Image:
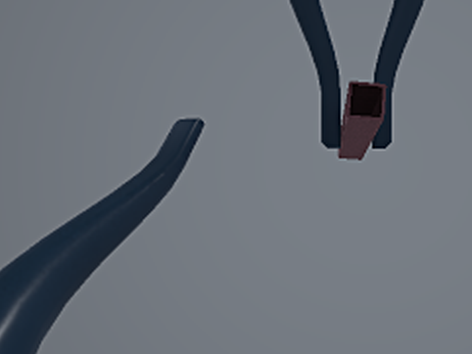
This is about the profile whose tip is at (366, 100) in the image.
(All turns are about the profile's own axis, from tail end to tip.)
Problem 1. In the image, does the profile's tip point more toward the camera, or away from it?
toward
